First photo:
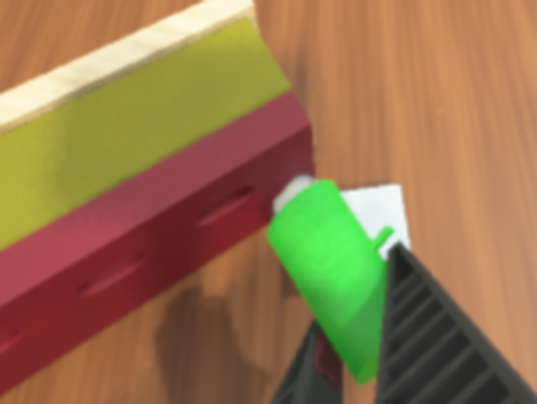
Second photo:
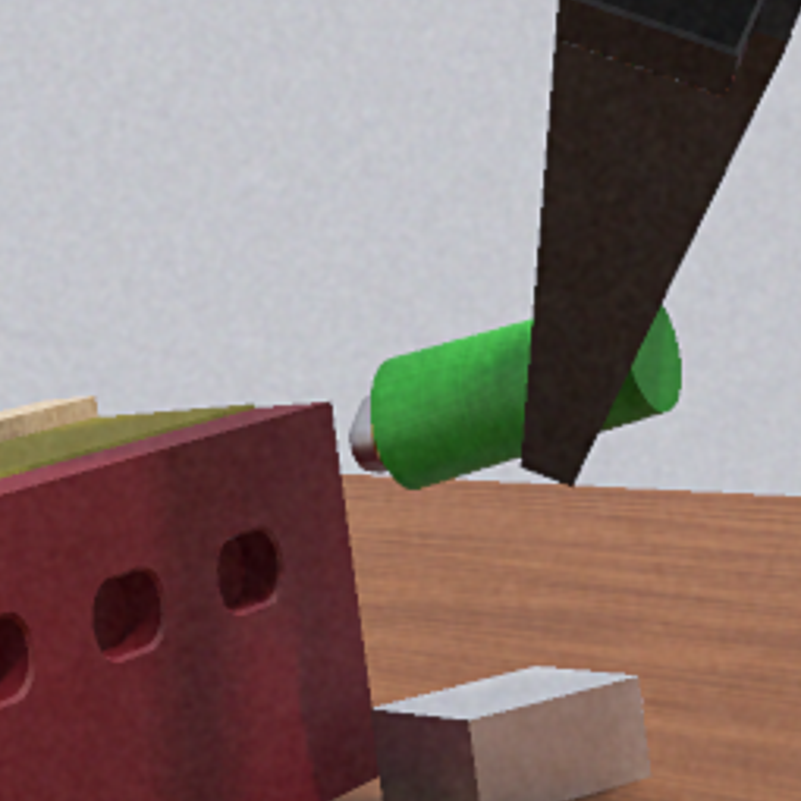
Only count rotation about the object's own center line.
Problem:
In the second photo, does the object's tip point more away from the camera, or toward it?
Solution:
Away

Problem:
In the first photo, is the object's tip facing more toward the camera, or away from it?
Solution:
Away
